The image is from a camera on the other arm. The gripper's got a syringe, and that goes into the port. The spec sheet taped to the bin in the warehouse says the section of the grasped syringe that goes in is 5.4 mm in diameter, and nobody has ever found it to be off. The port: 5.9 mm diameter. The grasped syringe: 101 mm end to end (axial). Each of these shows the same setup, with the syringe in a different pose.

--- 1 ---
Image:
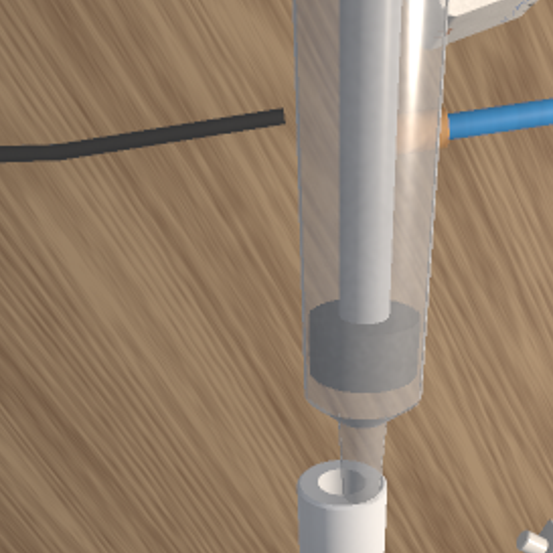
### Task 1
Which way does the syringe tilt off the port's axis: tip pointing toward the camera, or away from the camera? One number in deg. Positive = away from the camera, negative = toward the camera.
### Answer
0
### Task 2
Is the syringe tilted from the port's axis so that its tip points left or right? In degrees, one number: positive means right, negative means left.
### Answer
0
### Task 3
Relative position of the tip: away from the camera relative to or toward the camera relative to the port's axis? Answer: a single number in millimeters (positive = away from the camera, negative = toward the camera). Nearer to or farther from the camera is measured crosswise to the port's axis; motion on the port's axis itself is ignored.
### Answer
-2.9

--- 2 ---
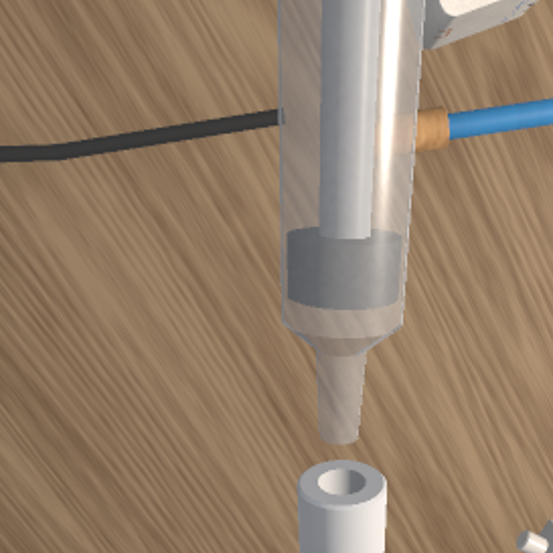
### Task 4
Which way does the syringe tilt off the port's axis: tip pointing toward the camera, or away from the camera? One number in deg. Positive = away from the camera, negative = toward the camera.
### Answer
-5
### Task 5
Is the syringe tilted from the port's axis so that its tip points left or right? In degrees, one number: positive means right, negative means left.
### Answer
-2
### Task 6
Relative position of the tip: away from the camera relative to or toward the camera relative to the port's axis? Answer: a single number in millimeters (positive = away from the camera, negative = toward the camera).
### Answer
-2.3

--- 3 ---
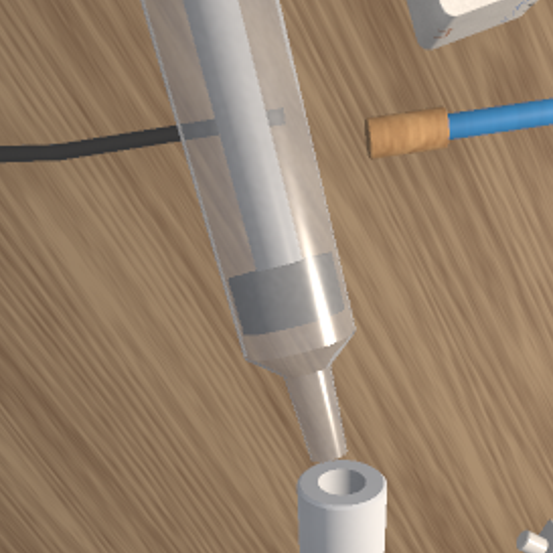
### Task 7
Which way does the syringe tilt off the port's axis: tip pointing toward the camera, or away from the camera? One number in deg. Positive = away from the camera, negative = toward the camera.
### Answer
-13
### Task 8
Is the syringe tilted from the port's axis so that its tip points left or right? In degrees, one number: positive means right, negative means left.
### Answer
+14
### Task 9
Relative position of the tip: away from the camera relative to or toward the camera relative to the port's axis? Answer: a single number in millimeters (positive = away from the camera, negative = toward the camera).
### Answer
-1.4

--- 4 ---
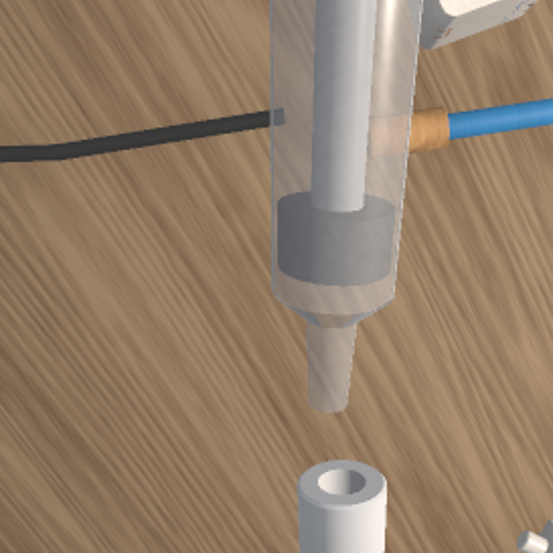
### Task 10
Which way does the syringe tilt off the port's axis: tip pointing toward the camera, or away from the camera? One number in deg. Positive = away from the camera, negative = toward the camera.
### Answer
+3
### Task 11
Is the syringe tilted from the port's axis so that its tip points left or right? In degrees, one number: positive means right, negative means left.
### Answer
-3
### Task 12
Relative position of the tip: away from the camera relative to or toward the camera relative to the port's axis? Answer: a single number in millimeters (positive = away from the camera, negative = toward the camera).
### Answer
+0.4

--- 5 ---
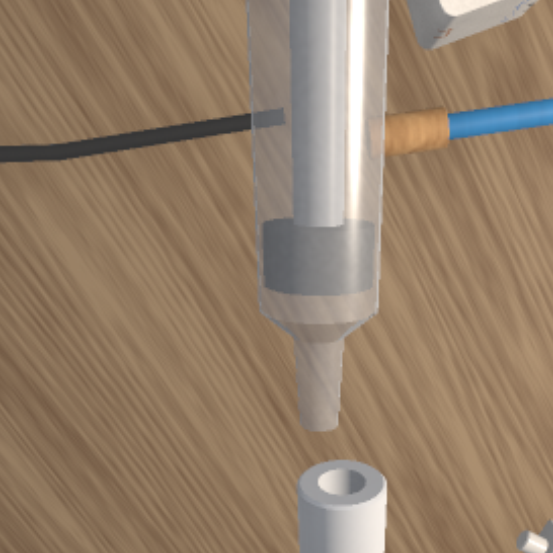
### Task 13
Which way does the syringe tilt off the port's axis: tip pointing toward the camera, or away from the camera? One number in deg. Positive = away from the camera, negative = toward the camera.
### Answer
-5
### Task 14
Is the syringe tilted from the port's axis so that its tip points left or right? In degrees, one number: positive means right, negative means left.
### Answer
-1
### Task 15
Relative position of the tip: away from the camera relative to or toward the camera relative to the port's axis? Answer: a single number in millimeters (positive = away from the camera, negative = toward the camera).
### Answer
-0.5

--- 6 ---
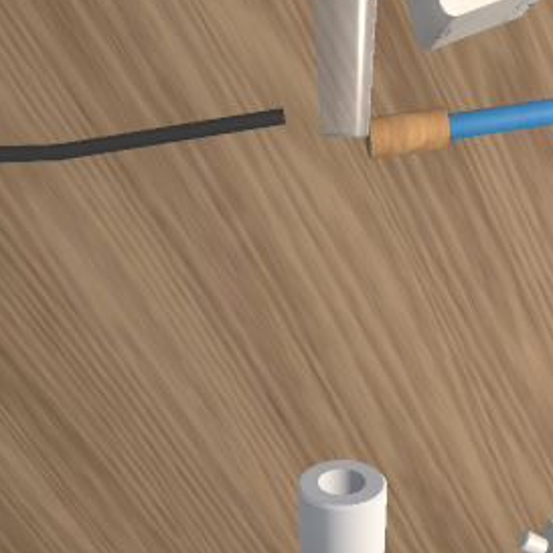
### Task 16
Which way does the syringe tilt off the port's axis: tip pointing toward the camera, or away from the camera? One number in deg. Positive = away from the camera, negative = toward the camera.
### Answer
-1
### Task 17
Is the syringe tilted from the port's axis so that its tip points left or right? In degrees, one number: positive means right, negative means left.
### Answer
0
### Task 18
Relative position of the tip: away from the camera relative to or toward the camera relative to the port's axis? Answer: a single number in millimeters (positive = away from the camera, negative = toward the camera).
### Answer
-0.1

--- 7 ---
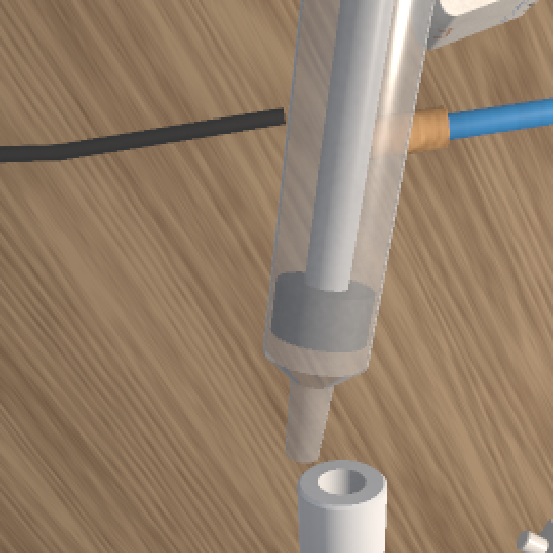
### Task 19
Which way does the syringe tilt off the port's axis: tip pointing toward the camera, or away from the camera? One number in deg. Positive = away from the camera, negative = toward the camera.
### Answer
-4
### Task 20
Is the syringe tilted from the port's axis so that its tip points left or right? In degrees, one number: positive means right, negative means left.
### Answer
-9
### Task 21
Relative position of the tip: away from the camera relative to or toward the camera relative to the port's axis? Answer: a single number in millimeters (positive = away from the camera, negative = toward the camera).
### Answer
+5.7

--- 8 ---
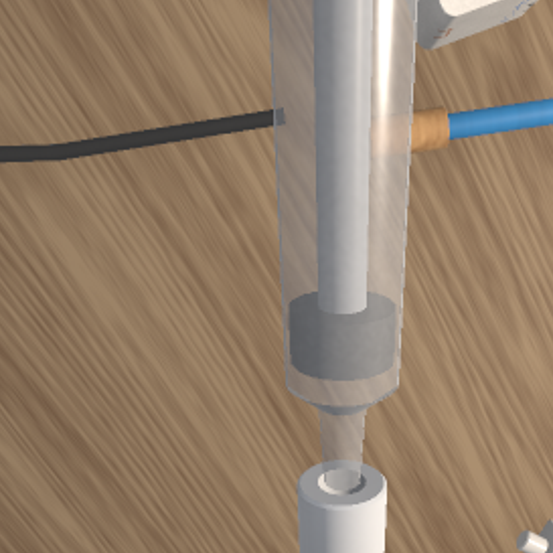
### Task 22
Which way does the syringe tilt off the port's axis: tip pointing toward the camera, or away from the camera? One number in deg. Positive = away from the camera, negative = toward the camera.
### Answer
0
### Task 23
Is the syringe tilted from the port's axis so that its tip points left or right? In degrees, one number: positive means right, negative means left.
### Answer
0
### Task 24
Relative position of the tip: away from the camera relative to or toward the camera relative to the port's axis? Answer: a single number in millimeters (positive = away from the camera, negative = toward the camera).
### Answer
0.0
